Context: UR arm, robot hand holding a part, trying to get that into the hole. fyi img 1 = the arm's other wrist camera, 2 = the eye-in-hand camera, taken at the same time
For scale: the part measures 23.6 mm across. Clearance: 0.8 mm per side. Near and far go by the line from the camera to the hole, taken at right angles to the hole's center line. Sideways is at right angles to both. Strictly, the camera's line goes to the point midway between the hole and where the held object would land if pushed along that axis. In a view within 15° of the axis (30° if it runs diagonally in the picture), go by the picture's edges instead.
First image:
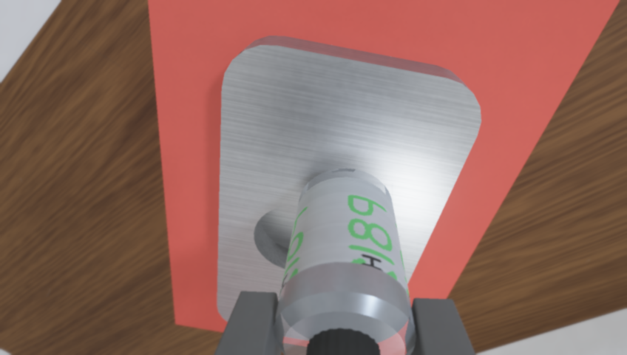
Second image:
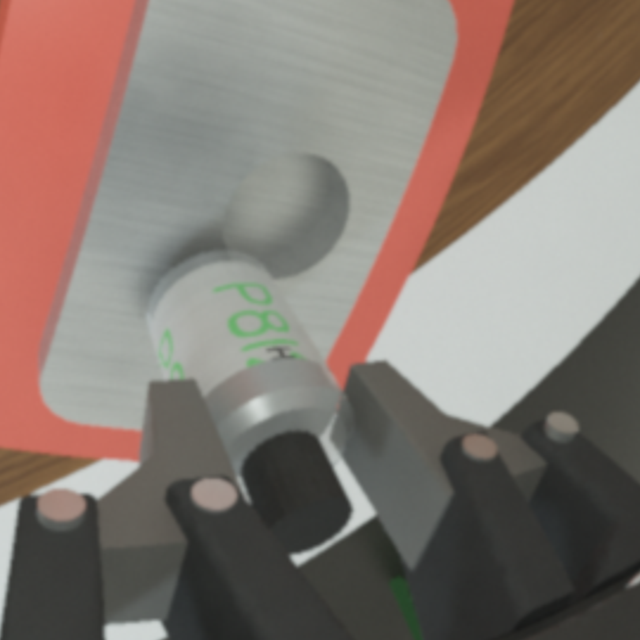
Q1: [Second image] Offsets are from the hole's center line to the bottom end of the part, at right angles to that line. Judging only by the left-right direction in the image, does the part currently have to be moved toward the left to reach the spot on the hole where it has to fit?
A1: No
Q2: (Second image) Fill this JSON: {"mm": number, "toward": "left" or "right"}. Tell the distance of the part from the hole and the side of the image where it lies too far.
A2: {"mm": 20.1, "toward": "left"}
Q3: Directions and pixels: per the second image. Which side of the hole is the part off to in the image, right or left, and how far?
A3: Left, 20.1 mm
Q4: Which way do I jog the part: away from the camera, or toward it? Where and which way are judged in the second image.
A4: toward
